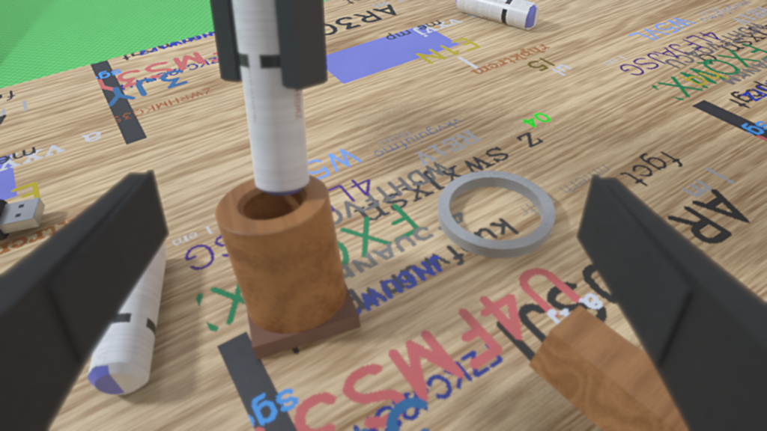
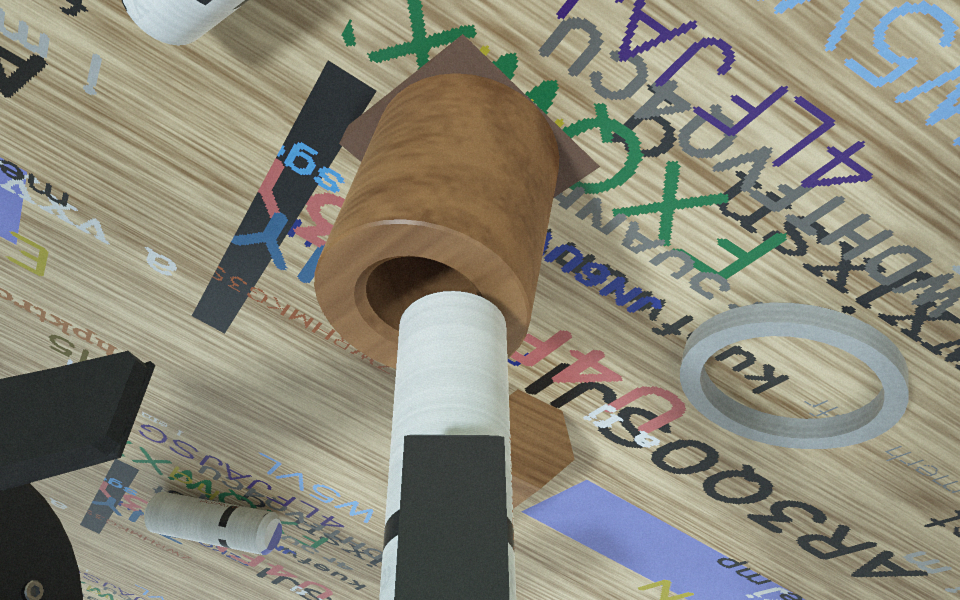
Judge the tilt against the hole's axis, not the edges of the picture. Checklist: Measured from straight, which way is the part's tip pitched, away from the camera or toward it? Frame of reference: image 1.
The tip is pitched 7° toward the camera.

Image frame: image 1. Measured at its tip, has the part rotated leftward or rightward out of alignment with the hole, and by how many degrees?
Leftward, 7°

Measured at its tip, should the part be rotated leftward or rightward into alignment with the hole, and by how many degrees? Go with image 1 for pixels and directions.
Rightward, 7°

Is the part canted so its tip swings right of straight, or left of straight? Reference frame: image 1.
Left

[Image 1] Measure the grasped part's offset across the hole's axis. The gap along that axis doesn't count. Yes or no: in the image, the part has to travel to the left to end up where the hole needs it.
Yes

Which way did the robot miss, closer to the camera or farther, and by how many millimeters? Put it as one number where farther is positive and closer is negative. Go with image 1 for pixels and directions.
+3.2 mm

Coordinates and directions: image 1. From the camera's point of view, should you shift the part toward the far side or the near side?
The near side
